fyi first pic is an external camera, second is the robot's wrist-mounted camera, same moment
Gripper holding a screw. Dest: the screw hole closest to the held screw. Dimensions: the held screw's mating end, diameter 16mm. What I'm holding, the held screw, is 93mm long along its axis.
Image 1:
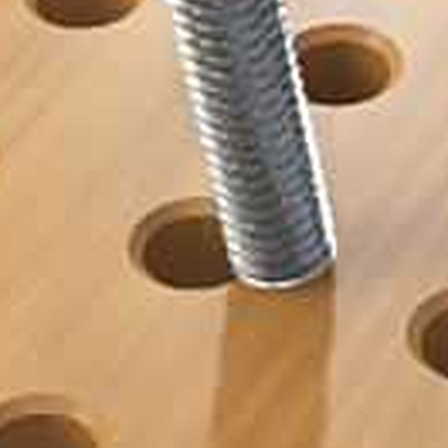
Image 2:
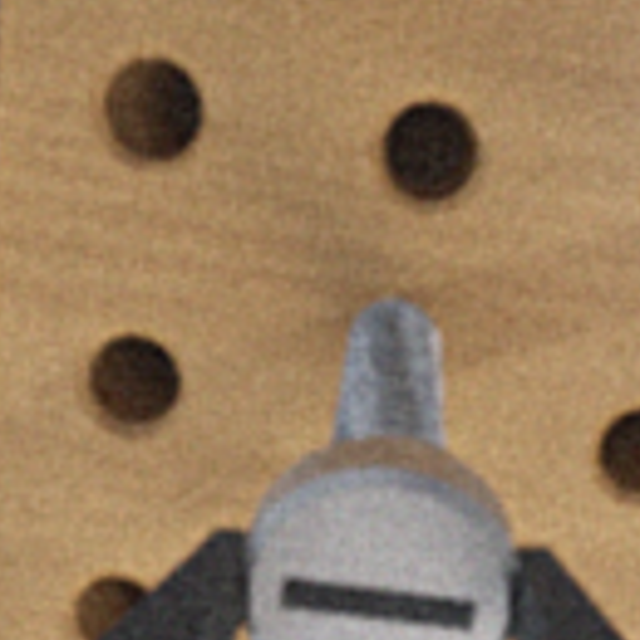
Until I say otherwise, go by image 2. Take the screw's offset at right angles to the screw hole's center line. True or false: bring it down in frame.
True
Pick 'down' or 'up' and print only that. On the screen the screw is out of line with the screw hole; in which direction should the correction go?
down
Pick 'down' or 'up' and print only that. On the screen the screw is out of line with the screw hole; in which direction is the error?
up
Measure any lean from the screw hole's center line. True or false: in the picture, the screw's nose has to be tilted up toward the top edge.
False
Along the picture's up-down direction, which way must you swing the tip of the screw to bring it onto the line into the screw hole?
Downward
